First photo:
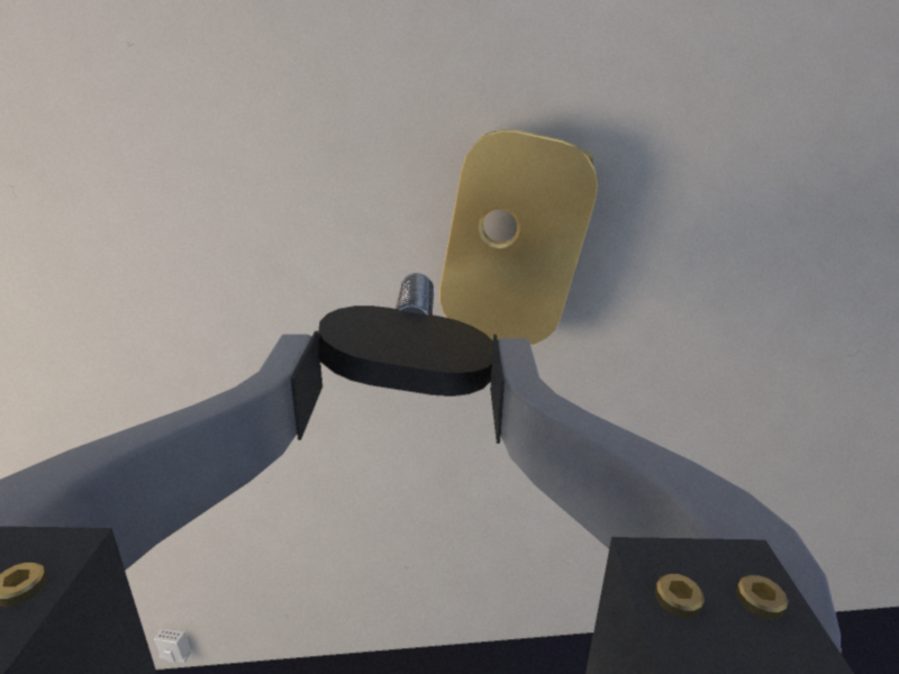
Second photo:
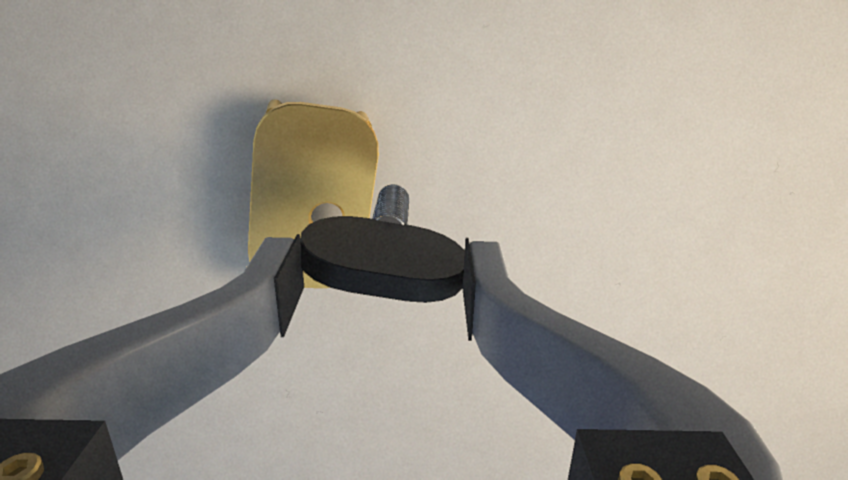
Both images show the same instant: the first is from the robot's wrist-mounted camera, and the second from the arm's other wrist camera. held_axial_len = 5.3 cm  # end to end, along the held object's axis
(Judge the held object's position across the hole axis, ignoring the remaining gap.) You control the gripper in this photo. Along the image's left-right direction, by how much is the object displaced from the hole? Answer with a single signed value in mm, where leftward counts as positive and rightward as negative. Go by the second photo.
-22 mm
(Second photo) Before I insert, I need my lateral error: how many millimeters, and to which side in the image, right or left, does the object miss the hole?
22 mm, right
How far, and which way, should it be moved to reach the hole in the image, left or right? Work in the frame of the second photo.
22 mm left
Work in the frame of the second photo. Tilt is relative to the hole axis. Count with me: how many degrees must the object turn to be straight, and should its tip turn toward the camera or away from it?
2 degrees, toward the camera.
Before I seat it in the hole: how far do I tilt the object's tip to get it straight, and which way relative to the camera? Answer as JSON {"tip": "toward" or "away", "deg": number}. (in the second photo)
{"tip": "toward", "deg": 2}
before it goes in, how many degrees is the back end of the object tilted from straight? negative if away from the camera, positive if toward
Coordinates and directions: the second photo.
+2°
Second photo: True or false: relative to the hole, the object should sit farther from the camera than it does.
True
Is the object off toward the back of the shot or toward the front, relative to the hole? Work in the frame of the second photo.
Toward the front
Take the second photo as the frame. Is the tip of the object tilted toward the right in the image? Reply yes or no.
yes
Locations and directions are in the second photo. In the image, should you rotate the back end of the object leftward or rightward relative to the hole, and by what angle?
Rightward, 12°
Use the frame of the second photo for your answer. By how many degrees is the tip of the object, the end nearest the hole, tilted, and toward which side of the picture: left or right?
12° to the right
